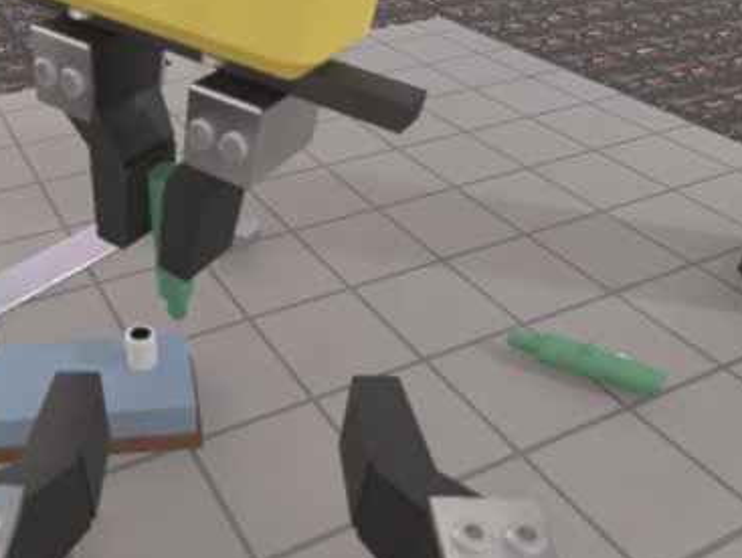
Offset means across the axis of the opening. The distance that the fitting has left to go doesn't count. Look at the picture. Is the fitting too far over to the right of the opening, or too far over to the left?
right
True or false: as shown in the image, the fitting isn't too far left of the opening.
True
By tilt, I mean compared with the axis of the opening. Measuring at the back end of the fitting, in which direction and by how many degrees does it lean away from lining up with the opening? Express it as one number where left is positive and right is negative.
+2°
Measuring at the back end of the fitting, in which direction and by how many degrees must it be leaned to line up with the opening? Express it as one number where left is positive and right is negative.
-2°
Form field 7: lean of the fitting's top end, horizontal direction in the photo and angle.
Left, 2°
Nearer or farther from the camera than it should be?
farther
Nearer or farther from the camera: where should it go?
nearer
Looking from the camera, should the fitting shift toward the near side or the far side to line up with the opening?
Near side
